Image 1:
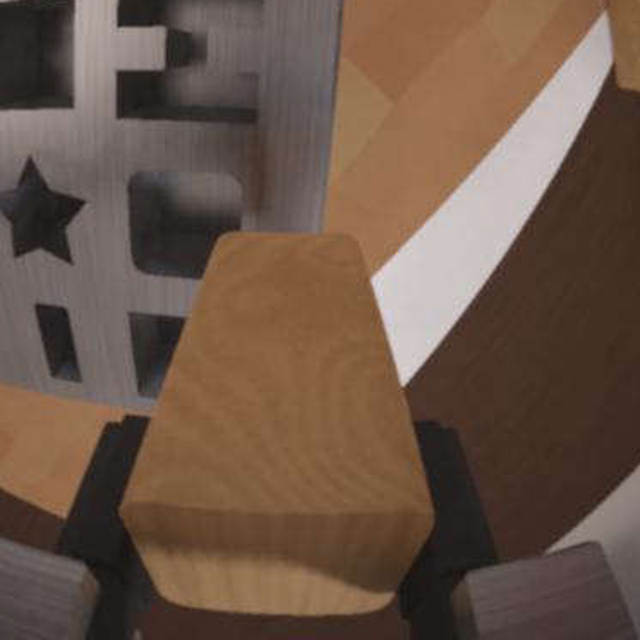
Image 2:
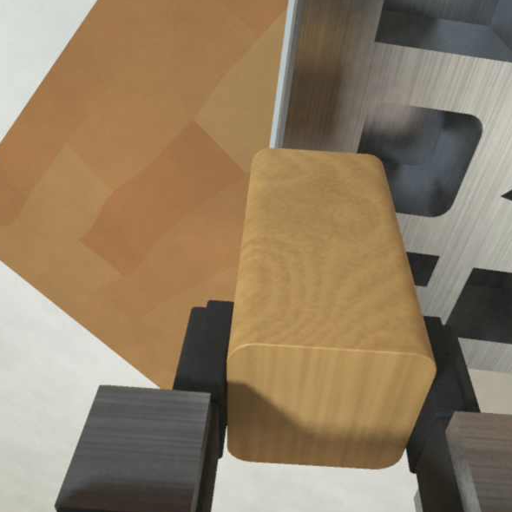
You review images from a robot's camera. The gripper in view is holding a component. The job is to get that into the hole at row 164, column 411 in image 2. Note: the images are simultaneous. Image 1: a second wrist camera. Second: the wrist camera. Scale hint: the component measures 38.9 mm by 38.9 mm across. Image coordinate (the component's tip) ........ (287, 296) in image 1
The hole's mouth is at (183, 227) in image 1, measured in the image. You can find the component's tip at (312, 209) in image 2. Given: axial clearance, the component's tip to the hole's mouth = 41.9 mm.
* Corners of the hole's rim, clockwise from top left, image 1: (126, 168), (243, 175), (238, 283), (132, 273)
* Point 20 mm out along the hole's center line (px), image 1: (170, 250)

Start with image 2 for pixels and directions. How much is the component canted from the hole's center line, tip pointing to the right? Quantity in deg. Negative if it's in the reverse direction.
-1
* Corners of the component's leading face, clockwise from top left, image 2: (252, 146), (387, 155), (363, 263), (248, 255)

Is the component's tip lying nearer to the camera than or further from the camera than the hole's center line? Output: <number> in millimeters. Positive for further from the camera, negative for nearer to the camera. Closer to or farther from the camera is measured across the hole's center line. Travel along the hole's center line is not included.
-15.1

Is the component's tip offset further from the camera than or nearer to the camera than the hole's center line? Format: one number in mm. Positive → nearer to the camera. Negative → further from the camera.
15.1
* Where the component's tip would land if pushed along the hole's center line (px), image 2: (311, 148)
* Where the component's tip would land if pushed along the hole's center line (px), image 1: (287, 237)
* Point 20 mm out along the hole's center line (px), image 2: (419, 191)
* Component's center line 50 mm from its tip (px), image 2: (317, 318)

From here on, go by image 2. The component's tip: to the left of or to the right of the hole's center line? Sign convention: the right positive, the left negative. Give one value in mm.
-35.0

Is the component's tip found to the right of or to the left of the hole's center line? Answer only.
Left

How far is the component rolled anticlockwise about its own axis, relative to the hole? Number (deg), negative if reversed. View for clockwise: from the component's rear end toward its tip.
4
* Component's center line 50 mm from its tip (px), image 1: (282, 435)

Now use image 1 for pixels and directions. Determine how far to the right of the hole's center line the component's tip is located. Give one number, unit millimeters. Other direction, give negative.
37.3

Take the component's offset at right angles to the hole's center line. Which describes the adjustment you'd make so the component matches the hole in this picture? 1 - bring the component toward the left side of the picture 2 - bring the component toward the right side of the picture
1
